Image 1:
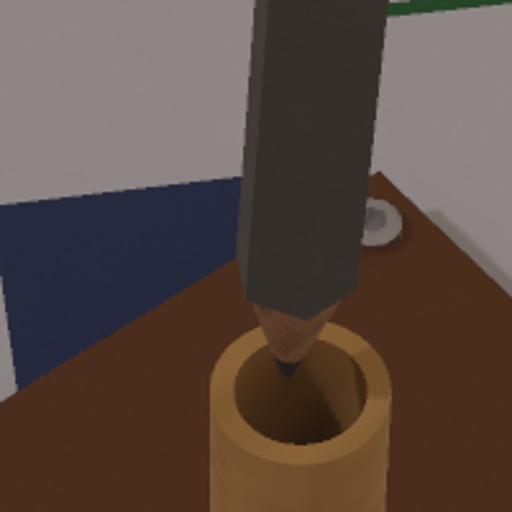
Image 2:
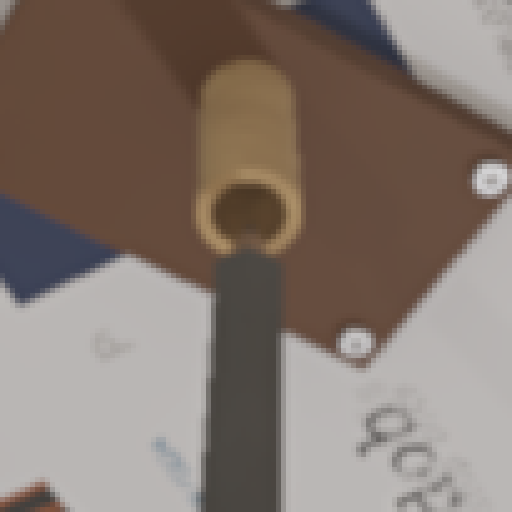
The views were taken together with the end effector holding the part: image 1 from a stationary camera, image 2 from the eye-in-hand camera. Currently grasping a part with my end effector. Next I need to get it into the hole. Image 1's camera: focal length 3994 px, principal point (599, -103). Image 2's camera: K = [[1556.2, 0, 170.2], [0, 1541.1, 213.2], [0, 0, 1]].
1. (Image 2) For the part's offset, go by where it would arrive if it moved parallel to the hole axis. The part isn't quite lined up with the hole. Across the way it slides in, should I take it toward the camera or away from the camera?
toward

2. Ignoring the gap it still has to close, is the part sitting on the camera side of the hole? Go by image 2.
No

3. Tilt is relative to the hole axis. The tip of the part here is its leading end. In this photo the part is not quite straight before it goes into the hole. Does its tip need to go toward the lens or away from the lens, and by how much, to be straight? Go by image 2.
Toward the lens, 2°

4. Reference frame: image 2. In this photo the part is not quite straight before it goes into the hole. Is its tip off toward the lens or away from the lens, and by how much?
Away from the lens, 2°

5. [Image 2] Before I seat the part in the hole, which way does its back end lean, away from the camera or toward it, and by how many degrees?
Toward the camera, by 2 degrees.

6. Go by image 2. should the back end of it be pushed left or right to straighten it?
right

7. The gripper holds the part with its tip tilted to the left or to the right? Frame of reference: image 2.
The tip is tilted to the right.
